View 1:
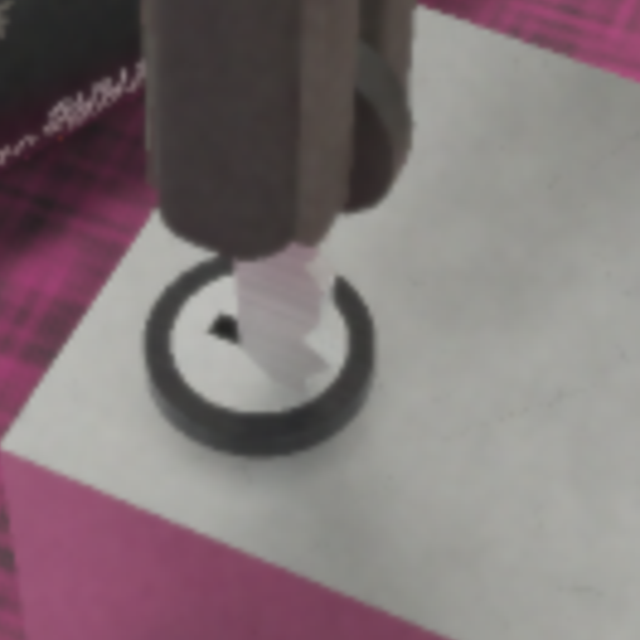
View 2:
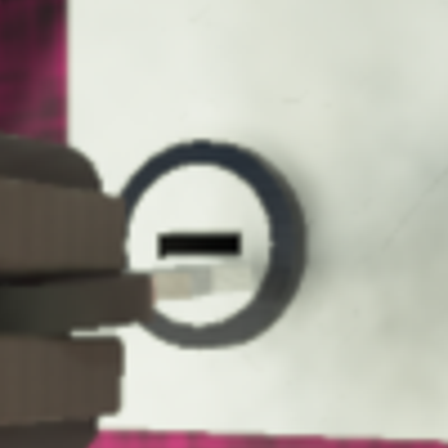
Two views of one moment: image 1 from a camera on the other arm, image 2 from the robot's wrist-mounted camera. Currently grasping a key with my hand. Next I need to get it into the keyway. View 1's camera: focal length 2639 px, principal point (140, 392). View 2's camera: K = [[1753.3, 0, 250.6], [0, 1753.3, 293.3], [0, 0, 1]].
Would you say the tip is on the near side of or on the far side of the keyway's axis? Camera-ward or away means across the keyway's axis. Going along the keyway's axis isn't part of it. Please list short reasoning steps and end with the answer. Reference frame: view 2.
View 2: tip at (236, 275), keyway at (198, 244)
View 1: tip at (293, 376), keyway at (259, 341)
Let g be the gap along the axis, d the offset away from view 2's camera, and s the offset downward in view 2
s ≈ 2.5 mm
In view 2 it looks -3.5 mm out along the axis: 0.45 g + 0.89 d - 0.02 s = -3.5
In view 1 it looks 2.7 mm across the axis (right is positive): -0.87 d - 0.49 s = 2.7
Solving: g = 1.3 mm, d = -4.5 mm
So: near side
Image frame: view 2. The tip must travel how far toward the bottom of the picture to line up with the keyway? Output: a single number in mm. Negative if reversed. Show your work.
Tip at (236, 275), keyway at (198, 244)
Gap along the axis ≈ 1.2 mm
Pushed straight in, it lands at (242, 275)
Its miss has a component of 28.4 px toward the bottom of the picture
Scale that way ≈ 11.15 px/mm
Offset = 28.4 / 11.15 = 2.5 mm
So: -2.5
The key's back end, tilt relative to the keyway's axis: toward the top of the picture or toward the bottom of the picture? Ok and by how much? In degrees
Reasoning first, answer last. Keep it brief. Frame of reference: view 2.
Tip at (236, 275)
30 mm back along its center line: (59, 297)
If it were straight, that would be at (59, 269)
The difference has a component of 27.6 px toward the bottom of the picture
At about 13.69 px/mm, that's 27.6 / 13.69 = 2.0 mm
Its back end leans asin(2.0 / 30) = 4° that way, so its tip points toward the top of the picture
So: down, 4°
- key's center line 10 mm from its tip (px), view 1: (291, 307)
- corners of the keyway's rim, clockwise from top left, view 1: (219, 311), (313, 349), (300, 371), (205, 333)
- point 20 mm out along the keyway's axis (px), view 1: (259, 184)
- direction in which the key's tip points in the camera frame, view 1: [0.07, 0.52, 0.85]
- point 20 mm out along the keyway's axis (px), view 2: (85, 237)
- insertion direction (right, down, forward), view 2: [0.42, 0.00, 0.91]
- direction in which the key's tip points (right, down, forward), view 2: [0.42, -0.06, 0.90]
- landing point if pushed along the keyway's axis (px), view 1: (293, 385)
